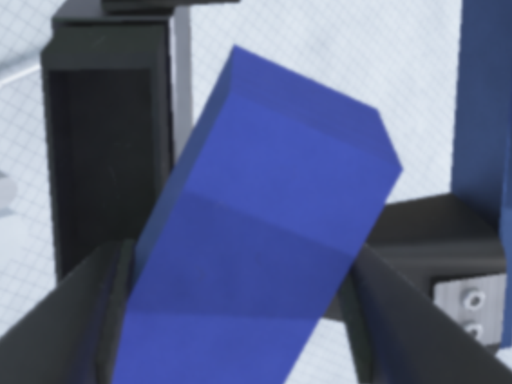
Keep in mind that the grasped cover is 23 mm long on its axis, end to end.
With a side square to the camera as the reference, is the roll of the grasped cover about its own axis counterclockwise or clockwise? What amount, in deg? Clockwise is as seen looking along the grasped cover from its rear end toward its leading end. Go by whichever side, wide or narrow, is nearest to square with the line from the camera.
Clockwise, 23 degrees
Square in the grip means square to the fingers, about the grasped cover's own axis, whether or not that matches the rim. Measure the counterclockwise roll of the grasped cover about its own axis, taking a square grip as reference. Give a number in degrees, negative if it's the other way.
-26
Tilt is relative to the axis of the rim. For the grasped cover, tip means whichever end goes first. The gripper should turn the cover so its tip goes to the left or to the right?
So the tip goes to the left.
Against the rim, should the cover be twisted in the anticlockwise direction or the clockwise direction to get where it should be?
anticlockwise
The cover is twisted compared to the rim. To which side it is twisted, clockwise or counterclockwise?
Clockwise
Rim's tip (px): (105, 184)
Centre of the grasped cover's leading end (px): (235, 214)
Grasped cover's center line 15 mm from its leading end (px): (233, 263)
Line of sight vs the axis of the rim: 28 degrees
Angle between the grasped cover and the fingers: 2 degrees
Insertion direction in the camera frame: [0.01, -0.22, 0.98]
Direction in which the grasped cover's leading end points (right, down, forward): [0.04, -0.22, 0.98]
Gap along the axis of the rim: 7 mm
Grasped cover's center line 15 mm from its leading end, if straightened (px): (236, 263)
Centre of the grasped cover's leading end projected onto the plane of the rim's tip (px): (235, 195)
